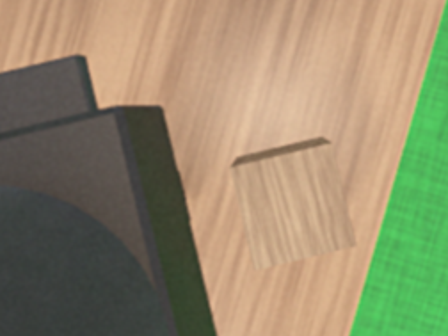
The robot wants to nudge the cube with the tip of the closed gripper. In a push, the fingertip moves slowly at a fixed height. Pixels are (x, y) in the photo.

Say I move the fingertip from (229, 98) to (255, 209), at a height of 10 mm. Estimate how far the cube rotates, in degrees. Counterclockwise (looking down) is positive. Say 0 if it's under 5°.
44
